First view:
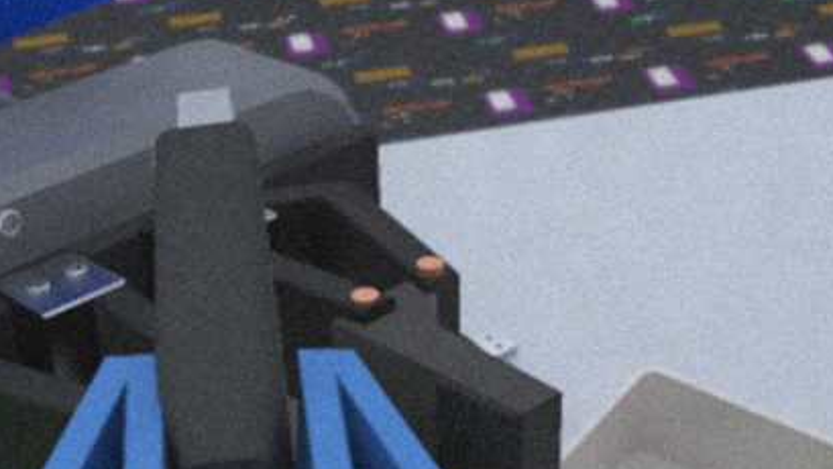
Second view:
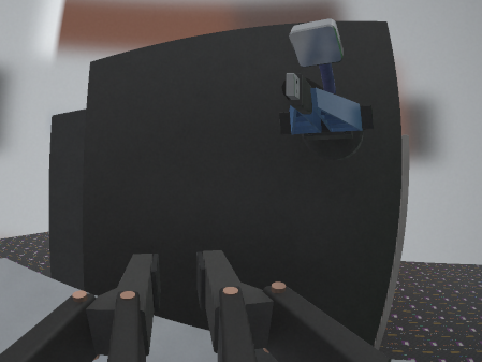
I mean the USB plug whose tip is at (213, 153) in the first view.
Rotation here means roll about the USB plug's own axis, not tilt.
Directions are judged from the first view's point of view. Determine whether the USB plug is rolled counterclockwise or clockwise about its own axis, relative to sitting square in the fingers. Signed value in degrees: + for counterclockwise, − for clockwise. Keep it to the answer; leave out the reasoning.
7
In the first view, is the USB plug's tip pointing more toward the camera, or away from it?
away
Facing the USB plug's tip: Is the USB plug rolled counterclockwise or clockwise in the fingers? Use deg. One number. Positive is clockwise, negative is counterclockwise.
7
